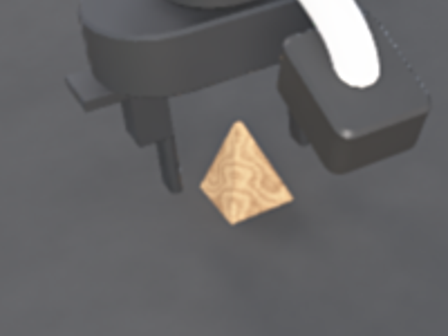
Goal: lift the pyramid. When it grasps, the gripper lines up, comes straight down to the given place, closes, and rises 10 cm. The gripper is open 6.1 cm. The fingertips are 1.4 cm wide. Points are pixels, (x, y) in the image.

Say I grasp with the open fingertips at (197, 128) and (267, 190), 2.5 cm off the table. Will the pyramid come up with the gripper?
Yes.
